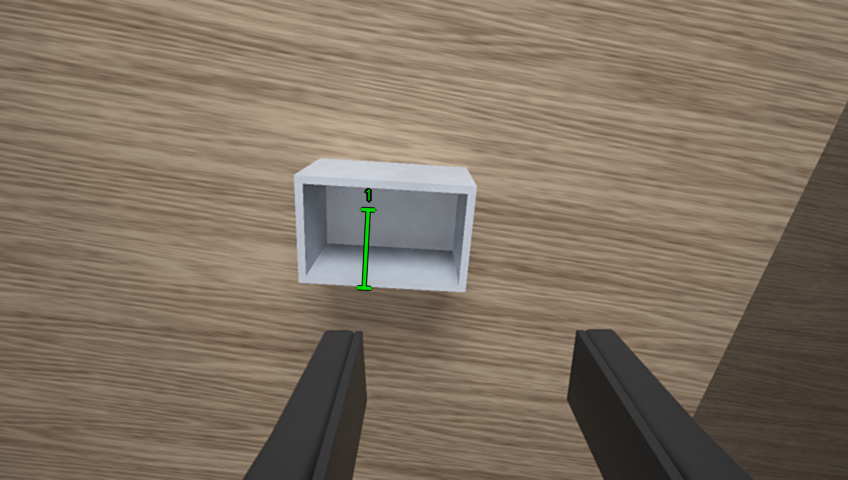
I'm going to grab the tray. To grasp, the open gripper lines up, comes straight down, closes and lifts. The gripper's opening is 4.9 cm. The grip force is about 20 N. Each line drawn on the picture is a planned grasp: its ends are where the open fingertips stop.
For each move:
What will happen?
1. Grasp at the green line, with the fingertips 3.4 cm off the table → It's held firmly, and lifts cleanly.
